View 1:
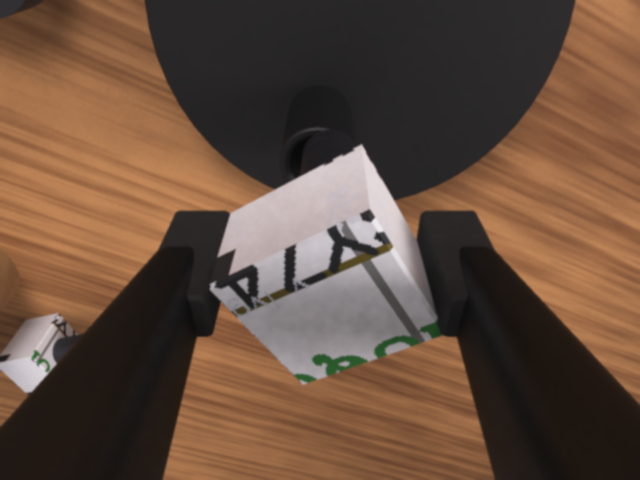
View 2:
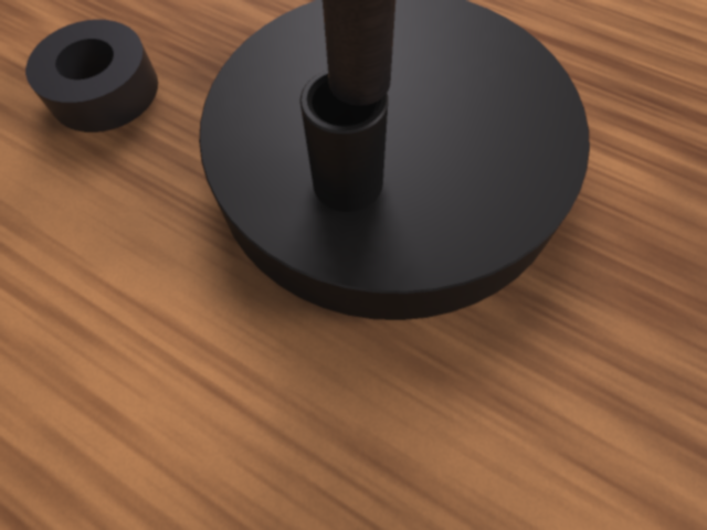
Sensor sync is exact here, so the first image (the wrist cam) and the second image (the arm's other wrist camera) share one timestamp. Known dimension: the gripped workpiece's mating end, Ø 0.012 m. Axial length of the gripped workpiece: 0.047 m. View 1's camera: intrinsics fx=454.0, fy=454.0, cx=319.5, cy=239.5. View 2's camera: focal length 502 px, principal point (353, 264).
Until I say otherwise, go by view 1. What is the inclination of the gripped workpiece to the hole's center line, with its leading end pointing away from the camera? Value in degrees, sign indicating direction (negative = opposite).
0

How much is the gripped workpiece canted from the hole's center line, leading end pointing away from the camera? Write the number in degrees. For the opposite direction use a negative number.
0

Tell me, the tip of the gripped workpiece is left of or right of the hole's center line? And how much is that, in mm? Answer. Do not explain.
right, 2.7 mm

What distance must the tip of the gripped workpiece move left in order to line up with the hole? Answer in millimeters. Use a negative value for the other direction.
2.7

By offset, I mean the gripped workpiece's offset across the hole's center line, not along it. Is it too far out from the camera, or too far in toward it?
Too far in toward the camera, 3.0 mm.
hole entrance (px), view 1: (317, 165)
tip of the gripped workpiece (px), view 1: (330, 156)
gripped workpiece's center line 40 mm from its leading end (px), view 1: (330, 279)
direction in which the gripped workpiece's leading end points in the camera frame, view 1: [0.02, -0.60, 0.80]
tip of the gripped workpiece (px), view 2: (359, 81)
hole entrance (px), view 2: (344, 97)
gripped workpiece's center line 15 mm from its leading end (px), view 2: (359, 13)
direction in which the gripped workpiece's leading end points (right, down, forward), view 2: [0.02, 0.44, 0.90]
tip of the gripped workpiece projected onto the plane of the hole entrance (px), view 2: (359, 87)
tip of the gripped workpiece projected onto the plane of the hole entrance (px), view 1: (330, 153)

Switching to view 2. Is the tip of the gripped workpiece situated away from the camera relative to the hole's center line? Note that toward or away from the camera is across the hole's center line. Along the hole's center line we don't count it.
yes

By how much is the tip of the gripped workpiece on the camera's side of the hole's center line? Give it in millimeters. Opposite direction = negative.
-2.6
